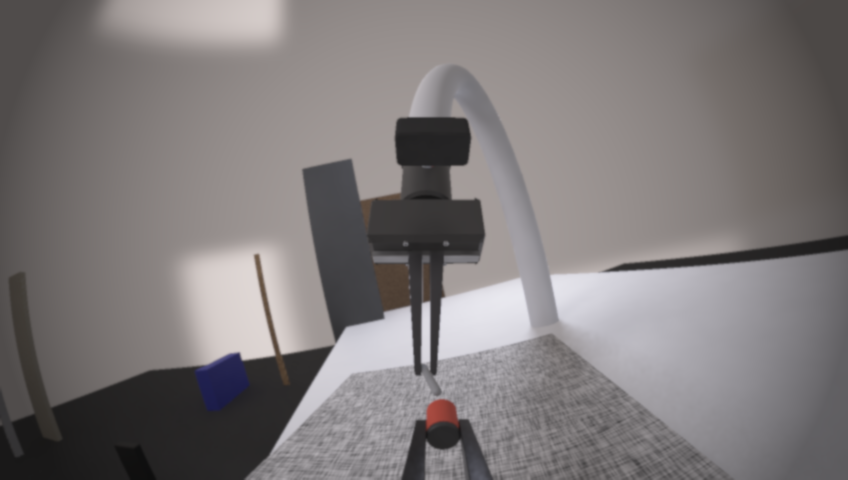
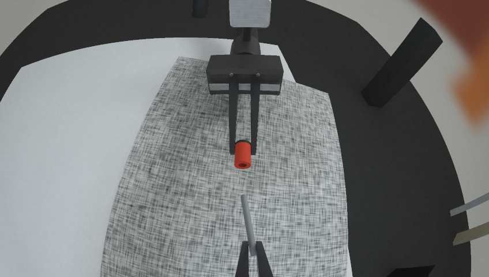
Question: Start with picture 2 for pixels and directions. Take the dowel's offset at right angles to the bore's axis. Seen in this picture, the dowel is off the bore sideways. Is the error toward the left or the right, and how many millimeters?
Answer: Toward the right, 1.2 mm
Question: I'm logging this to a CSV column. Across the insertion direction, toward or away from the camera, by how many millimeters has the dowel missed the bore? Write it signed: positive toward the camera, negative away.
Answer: -3.6
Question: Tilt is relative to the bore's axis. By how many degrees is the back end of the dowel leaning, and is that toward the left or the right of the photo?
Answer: 10°, toward the right.
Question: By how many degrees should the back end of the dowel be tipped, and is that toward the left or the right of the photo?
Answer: 10°, toward the left.
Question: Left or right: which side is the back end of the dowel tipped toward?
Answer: Right
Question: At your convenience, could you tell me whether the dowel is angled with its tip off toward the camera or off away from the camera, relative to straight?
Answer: Toward
